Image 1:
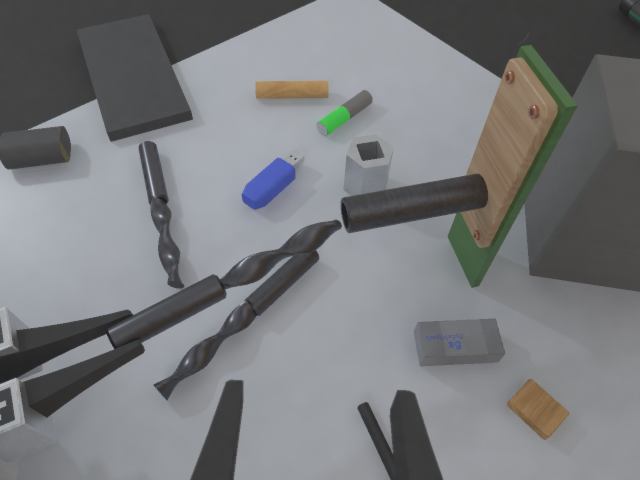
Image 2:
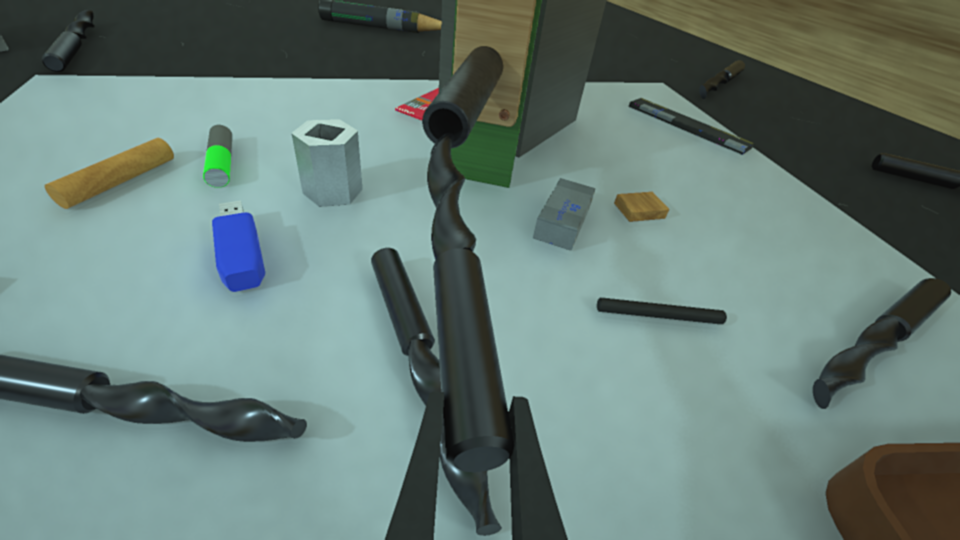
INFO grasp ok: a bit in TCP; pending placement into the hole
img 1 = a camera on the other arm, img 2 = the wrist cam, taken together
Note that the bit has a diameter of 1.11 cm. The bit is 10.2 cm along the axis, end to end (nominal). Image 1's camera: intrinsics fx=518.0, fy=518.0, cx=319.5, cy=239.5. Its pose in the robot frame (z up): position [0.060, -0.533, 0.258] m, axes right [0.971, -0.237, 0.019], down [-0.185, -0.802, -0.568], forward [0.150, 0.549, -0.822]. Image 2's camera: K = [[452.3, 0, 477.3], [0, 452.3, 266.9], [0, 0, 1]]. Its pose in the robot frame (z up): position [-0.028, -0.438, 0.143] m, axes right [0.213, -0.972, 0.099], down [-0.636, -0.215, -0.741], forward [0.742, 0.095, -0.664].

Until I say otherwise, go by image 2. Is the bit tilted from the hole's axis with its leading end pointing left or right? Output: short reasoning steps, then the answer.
Leading end at [442, 146]
50 mm back along its center line: [454, 246]
If it were straight, that would be at [385, 237]
The difference has a component of 65.4 px right
At about 4.01 px/mm, that's 65.4 / 4.01 = 16.3 mm
Its tail end leans asin(16.3 / 50) = 19° that way, so its leading end points left
Final answer: Left
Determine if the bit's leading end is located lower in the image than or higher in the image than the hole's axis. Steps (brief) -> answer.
Leading end at [442, 146], hole at [445, 125]
Gap along the axis ≈ 3.5 mm
Pushed straight in, it lands at [445, 141]
Its miss has a component of 15.8 px down in the image
Scale that way ≈ 2.94 px/mm
Offset = 15.8 / 2.94 = 5.4 mm
Final answer: Lower
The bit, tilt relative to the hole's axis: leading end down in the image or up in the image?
Up
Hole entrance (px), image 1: [345, 215]
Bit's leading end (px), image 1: [336, 224]
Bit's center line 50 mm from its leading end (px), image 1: [235, 277]
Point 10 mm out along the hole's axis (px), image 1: [322, 219]
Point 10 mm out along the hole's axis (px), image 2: [436, 139]
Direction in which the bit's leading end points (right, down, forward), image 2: [-0.12, -0.68, 0.73]
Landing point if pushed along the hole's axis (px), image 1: [344, 223]
